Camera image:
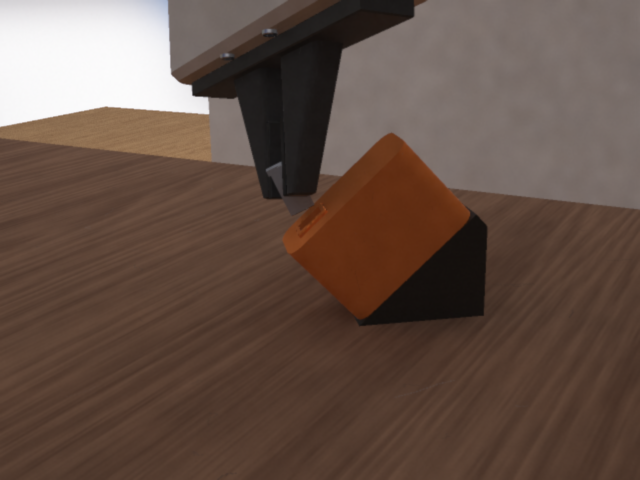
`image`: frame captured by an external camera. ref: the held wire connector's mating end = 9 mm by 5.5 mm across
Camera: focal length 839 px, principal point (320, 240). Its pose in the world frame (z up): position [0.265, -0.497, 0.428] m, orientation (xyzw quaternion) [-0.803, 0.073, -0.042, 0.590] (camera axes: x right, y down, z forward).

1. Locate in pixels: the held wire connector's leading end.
(302, 209)

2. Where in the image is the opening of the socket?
(309, 218)

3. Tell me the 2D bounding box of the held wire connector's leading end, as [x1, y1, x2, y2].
[290, 202, 314, 216]

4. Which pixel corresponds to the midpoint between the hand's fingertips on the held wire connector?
(289, 197)

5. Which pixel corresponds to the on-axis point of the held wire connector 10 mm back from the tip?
(289, 184)

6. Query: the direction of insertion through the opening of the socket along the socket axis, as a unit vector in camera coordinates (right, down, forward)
[0.68, 0.66, 0.32]

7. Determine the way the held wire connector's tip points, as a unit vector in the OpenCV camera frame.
[0.44, 0.87, 0.22]

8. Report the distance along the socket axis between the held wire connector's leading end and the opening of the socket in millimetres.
2.8 mm

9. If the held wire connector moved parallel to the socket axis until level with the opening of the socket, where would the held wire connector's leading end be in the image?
(308, 215)

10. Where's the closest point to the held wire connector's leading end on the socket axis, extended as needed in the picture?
(304, 213)

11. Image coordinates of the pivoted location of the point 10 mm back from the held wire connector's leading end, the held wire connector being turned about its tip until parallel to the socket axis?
(282, 190)

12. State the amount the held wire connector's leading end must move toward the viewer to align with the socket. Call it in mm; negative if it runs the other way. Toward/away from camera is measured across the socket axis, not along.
4.2

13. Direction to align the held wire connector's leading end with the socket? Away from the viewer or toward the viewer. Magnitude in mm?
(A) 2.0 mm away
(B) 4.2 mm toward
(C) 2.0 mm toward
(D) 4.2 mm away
B

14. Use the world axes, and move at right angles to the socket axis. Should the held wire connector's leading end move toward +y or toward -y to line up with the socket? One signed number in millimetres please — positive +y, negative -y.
-4.2

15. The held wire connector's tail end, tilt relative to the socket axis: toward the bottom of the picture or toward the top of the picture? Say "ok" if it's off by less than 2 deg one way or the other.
Up

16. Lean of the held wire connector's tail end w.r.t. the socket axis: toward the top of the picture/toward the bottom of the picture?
Up

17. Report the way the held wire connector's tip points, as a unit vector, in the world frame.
[0.41, -0.12, -0.91]

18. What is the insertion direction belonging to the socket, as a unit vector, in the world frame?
[0.68, 0.00, -0.74]

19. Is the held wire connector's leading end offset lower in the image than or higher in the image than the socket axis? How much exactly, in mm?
Higher, 0.5 mm

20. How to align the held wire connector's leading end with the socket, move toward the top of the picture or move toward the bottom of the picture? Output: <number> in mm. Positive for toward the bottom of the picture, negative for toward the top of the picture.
0.5

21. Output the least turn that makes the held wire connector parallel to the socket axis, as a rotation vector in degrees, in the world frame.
[5, -18, 5]

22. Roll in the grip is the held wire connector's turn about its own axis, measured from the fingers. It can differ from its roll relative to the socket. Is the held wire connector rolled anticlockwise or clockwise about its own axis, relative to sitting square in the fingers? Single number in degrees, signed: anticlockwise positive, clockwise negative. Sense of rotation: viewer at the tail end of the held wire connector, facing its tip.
-28
